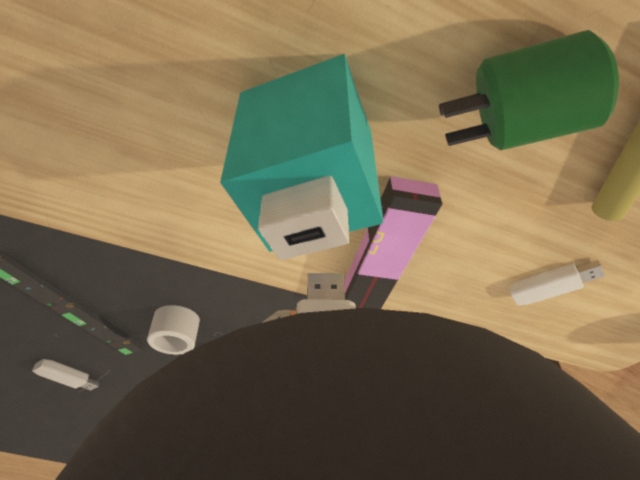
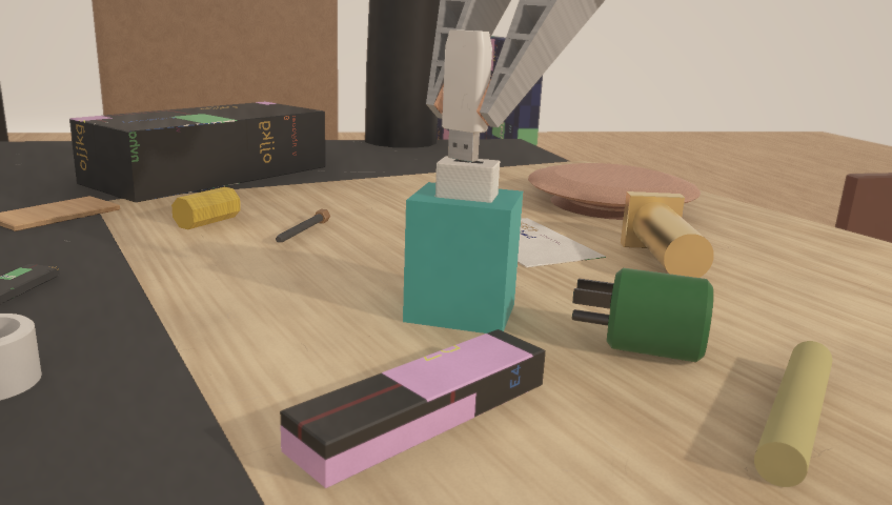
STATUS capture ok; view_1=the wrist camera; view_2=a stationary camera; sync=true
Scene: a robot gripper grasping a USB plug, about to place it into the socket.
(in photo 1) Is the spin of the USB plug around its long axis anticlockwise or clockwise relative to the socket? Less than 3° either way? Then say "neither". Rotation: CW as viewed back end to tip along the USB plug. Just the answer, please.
Clockwise
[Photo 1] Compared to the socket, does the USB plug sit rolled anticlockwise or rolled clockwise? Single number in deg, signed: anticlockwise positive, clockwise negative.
-22
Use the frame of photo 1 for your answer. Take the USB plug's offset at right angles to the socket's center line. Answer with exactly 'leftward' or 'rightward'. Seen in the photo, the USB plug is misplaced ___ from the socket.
rightward
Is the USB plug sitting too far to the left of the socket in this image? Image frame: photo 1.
No
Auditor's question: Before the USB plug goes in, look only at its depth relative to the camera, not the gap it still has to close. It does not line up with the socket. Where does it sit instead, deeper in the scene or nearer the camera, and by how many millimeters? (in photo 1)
Deeper in the scene, 15.4 mm
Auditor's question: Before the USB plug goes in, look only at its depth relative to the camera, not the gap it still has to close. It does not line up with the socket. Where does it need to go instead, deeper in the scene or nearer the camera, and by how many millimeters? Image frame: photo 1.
Nearer the camera, 15.4 mm
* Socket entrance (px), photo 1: (304, 236)
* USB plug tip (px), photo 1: (325, 276)
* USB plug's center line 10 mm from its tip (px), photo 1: (325, 301)
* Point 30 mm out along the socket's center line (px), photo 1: (301, 318)
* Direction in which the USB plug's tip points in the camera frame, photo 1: [0.01, -0.75, 0.66]
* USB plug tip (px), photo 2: (462, 159)
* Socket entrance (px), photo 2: (468, 161)
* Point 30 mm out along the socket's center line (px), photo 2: (472, 90)
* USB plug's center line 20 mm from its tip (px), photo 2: (465, 109)
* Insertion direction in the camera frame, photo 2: [-0.04, 0.95, 0.31]
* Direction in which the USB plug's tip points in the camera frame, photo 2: [-0.04, 0.95, 0.31]
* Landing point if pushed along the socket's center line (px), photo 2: (462, 169)
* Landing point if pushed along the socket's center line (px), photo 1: (325, 267)
